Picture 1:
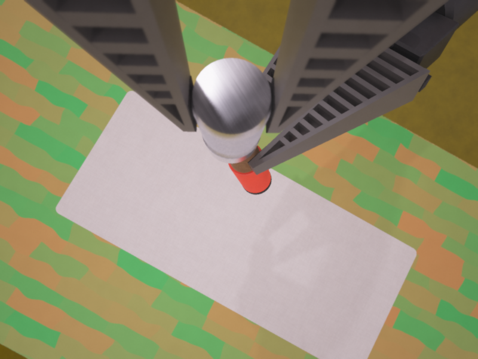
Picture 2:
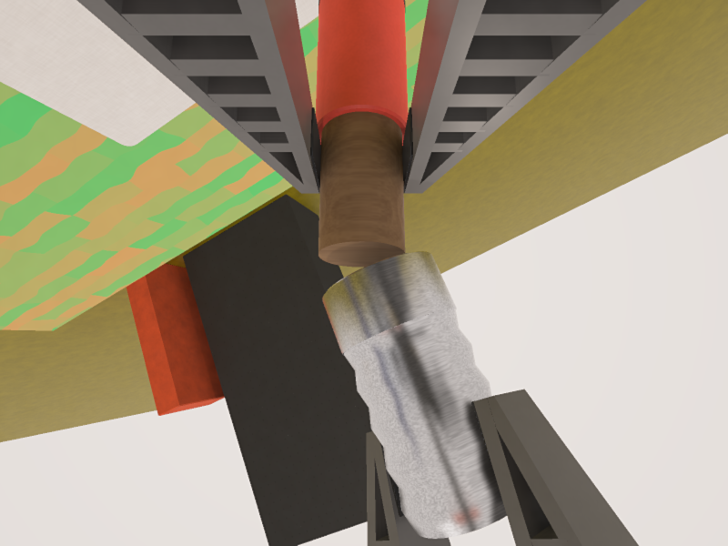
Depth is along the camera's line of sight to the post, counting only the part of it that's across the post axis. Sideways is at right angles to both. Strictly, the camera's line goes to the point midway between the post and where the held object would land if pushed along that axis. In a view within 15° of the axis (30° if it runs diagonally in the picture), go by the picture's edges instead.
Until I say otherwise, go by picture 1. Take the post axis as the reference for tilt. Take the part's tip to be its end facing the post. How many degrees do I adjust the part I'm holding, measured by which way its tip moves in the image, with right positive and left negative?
7°
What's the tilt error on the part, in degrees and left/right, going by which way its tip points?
7° left
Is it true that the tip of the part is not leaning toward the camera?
Yes
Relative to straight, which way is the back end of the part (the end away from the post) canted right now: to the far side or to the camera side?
Camera side
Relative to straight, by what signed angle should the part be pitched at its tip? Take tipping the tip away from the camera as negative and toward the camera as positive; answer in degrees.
+20°
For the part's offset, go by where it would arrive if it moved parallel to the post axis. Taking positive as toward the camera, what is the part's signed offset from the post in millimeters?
+4.6 mm
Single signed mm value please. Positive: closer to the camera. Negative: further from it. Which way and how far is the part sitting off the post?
4.6
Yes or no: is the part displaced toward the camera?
Yes
